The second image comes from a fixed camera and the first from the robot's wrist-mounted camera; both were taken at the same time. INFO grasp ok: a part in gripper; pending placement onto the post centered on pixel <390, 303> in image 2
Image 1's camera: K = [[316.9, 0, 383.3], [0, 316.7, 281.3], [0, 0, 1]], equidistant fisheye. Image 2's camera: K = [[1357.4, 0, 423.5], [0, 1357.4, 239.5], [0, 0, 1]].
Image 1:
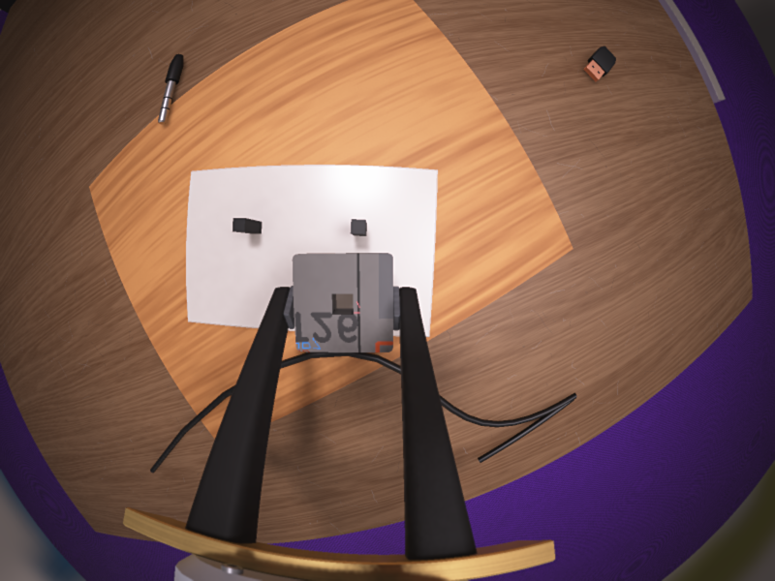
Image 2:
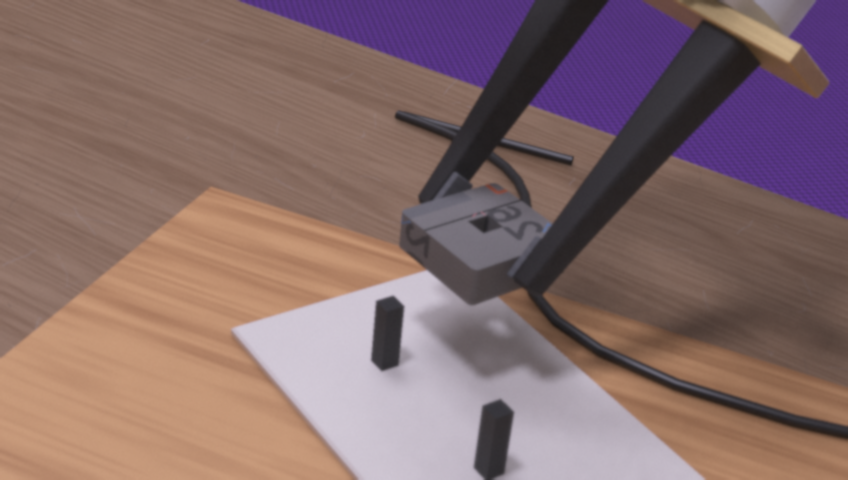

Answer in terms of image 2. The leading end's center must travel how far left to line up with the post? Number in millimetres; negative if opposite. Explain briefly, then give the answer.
Leading end at (480, 259), post at (390, 303)
Gap along the axis ≈ 9.1 mm
Pushed straight on, it lands at (477, 283)
Its miss has a component of 84.7 px right
Scale that way ≈ 3.28 px/mm
Offset = 84.7 / 3.28 = 25.8 mm
=> 25.8

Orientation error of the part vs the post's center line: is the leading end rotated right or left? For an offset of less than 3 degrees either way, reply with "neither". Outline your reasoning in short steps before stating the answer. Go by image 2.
Leading end at (480, 259)
10 mm back along its center line: (484, 231)
If it were straight, that would be at (484, 231)
The difference has a component of 0.0 px left
At about 3.31 px/mm, that's 0.0 / 3.31 = 0.0 mm
Its rear end leans asin(0.0 / 10) = 0° that way
=> neither

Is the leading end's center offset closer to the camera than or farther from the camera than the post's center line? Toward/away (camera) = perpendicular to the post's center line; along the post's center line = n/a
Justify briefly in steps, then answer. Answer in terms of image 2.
Leading end at (480, 259), post at (390, 303)
Gap along the axis ≈ 9.1 mm
Pushed straight on, it lands at (477, 283)
Its miss has a component of 29.2 px farther from the camera
Scale that way ≈ 1.86 px/mm
Offset = 29.2 / 1.86 = 15.7 mm
=> Farther

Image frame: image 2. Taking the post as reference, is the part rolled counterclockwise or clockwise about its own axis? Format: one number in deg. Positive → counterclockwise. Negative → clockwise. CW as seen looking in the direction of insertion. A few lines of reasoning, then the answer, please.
Across its leading end, its midline runs from (432, 275) to (527, 243)
Matched to the post, that would run from (430, 274) to (529, 244)
So it's rolled about 3° counterclockwise
=> 3

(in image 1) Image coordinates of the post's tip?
(358, 226)

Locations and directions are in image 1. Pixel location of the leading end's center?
(345, 298)

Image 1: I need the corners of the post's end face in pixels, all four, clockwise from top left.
(351, 218), (365, 219), (365, 234), (350, 233)

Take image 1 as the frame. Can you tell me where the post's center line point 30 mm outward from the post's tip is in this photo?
(353, 220)

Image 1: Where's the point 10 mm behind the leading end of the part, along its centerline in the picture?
(343, 303)

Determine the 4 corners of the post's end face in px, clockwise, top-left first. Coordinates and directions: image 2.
(375, 300), (393, 295), (404, 306), (386, 311)

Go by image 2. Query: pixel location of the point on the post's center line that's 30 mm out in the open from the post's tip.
(398, 218)

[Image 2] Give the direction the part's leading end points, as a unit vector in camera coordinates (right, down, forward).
[-0.09, 0.84, 0.53]

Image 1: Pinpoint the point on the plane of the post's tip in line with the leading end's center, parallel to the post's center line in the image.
(347, 295)

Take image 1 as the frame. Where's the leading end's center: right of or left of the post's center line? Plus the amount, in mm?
Left, 4.6 mm

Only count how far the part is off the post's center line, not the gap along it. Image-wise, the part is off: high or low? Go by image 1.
Low
